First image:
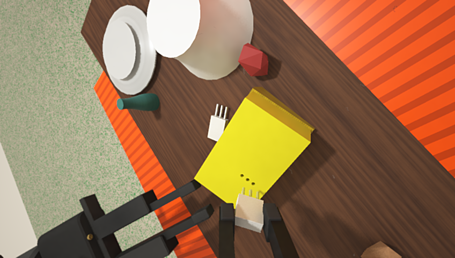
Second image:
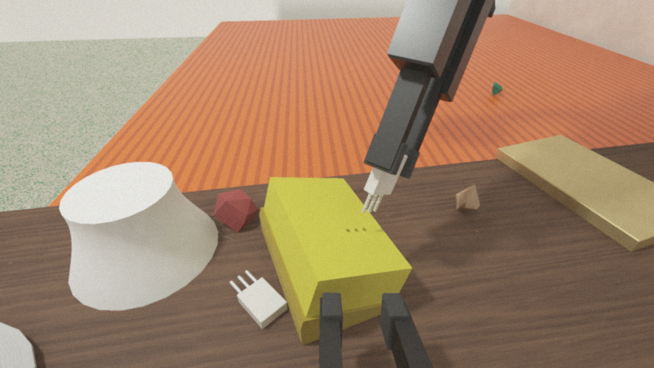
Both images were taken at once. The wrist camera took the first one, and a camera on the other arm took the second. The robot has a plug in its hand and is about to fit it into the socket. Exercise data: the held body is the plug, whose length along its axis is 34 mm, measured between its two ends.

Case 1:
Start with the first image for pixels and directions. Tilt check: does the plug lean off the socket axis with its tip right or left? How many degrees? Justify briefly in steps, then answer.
Tip at [250, 190]
30 mm back along its center line: [248, 220]
If it were straight, that would be at [238, 219]
The difference has a component of 8.8 px right
At about 1.78 px/mm, that's 8.8 / 1.78 = 4.9 mm
Its back end leans asin(4.9 / 30) = 9° that way, so its tip points left
Final answer: Left, 9 deg

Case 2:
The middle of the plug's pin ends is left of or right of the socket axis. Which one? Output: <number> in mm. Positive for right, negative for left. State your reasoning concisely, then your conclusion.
Tip at [250, 190], socket at [247, 180]
Gap along the axis ≈ 10.8 mm
Pushed straight in, it lands at [254, 182]
Its miss has a component of 6.8 px right
Scale that way ≈ 1.37 px/mm
Offset = 6.8 / 1.37 = 5.0 mm
Final answer: 5.0

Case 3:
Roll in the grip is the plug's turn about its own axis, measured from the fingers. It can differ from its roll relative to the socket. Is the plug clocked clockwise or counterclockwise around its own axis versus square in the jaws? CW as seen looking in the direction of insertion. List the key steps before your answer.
Across its tip, its midline runs from [242, 187] to [259, 192]
Square in the fingers, that would run from [242, 189] to [259, 191]
So it's rolled about 12° clockwise
Final answer: Clockwise

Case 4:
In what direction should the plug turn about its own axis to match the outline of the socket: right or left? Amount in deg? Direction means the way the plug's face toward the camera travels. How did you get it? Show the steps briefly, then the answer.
Across its tip, its midline runs from [242, 187] to [259, 192]
Matched to the socket, that would run from [243, 185] to [258, 194]
So it's rolled about 17° left
Final answer: Right, 17 deg

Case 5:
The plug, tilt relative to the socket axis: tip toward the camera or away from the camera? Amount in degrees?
Away, 5 deg
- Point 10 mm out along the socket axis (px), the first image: [244, 187]
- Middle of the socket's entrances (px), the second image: [357, 229]
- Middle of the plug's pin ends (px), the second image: [369, 211]
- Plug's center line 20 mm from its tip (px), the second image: [383, 177]
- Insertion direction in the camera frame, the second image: [-0.25, 0.84, 0.49]
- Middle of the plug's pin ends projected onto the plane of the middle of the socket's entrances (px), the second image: [362, 227]

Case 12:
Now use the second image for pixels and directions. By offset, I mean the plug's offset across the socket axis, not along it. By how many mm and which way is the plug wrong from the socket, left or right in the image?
2.3 mm right

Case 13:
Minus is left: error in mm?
2.3 mm
